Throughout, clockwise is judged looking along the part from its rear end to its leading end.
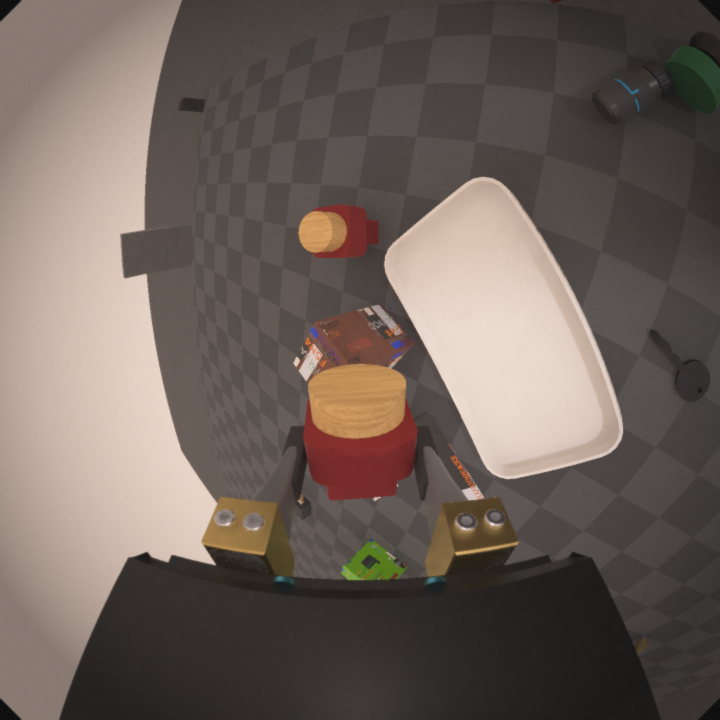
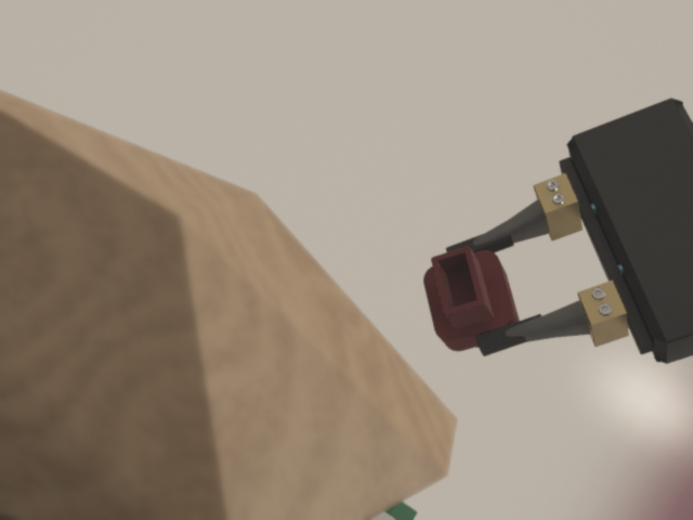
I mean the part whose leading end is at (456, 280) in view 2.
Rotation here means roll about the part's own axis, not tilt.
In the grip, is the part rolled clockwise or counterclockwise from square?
counterclockwise
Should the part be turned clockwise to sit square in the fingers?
yes
